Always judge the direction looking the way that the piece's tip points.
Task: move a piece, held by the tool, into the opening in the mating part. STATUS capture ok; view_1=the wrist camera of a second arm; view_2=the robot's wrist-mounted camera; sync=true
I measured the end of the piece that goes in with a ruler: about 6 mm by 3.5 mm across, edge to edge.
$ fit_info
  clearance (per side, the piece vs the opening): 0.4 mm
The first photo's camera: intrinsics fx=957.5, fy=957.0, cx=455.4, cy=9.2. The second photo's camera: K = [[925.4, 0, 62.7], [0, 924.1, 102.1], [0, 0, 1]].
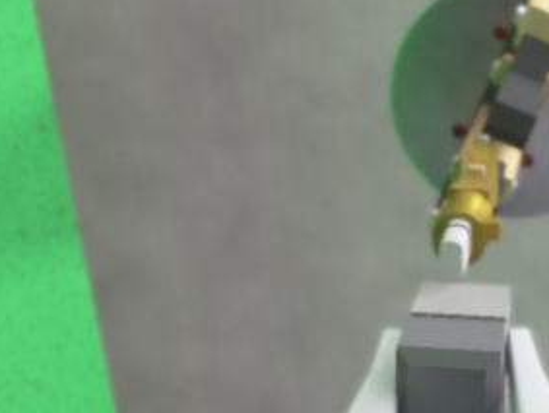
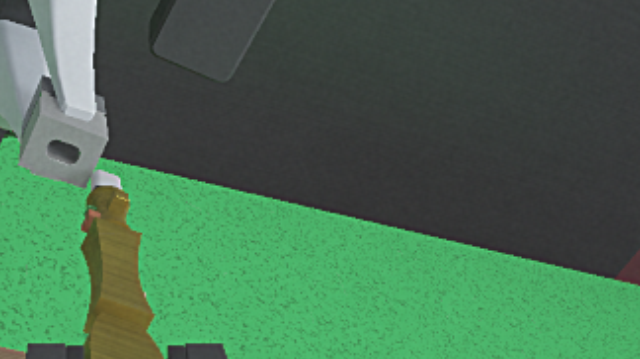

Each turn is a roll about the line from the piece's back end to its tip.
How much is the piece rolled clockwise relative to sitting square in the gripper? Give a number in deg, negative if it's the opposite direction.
22
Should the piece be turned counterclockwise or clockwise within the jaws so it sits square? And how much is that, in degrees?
22° counterclockwise
